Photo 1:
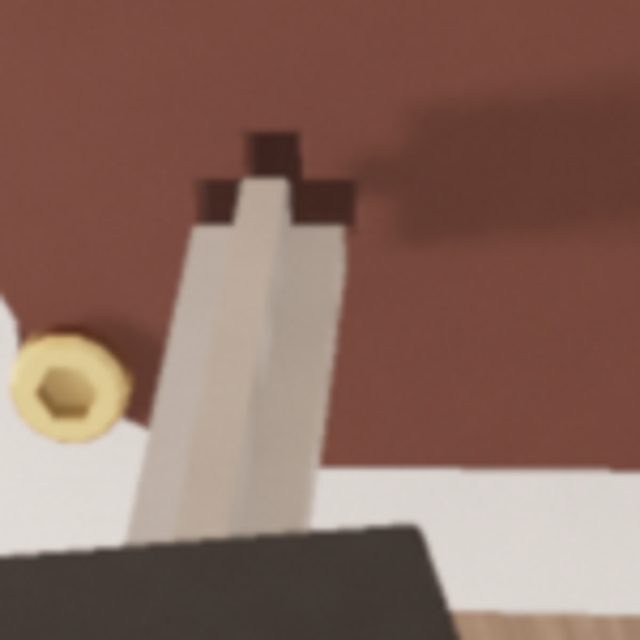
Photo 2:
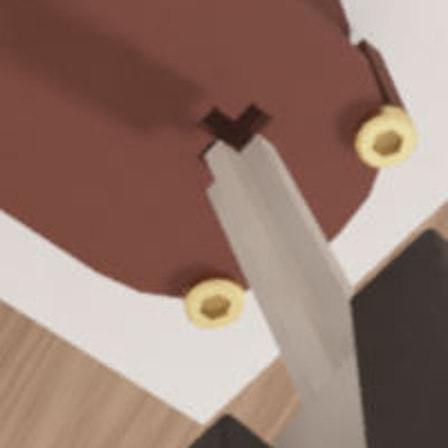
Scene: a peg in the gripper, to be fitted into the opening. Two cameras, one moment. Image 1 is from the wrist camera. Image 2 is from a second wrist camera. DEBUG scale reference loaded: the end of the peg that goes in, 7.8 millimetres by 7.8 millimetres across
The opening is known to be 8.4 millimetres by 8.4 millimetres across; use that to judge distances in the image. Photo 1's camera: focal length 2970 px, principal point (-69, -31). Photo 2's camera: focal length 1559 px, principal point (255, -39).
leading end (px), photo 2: (239, 168)
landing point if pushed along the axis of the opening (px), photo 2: (232, 139)
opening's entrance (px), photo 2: (234, 138)

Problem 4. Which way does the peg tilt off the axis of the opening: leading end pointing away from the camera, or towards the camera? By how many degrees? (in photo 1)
towards, 8°

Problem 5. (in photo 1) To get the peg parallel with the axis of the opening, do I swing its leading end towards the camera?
no

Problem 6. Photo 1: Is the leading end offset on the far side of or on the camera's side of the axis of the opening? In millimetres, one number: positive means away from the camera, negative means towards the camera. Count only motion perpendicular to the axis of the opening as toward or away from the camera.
-0.2
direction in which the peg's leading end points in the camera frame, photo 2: [-0.24, -0.34, 0.91]
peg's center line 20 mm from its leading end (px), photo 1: (230, 471)

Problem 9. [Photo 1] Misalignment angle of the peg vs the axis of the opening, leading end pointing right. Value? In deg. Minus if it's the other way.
-2

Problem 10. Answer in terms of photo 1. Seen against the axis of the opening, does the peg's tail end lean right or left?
right

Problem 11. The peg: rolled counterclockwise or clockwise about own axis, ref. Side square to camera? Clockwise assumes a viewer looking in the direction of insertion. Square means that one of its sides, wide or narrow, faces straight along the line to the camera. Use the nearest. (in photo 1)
counterclockwise
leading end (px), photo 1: (269, 243)
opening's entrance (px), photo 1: (278, 205)
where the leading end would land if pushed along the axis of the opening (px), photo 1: (279, 202)
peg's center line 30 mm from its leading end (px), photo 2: (323, 333)

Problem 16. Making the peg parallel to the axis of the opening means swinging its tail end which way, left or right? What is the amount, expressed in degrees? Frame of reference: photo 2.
left, 7°

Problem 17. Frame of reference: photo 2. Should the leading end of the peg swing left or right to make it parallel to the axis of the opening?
right
